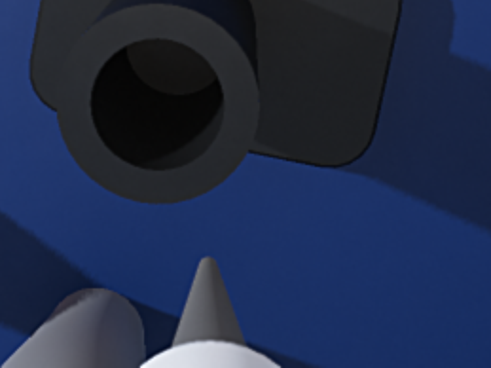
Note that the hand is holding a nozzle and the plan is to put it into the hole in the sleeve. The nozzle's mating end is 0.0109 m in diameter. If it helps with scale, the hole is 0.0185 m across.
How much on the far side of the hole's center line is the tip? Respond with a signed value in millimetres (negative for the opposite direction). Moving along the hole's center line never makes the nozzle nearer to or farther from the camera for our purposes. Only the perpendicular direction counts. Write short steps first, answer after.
Tip at (208, 265), hole at (157, 104)
Gap along the axis ≈ 14.9 mm
Pushed straight in, it lands at (212, 217)
Its miss has a component of 99.6 px away from the camera
Scale that way ≈ 7.07 px/mm
Offset = 99.6 / 7.07 = 14.1 mm
Answer: 14.1

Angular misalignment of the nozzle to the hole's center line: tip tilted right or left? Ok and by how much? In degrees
Left, 2 degrees

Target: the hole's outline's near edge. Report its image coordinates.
(169, 39)

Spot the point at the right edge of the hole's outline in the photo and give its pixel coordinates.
(223, 117)

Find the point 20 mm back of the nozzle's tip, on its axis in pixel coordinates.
(209, 338)

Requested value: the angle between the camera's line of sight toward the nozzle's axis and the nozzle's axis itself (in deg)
20 degrees

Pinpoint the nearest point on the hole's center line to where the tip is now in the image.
(145, 139)

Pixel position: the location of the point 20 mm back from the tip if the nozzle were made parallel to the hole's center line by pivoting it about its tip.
(200, 353)

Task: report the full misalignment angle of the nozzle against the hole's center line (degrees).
5 degrees
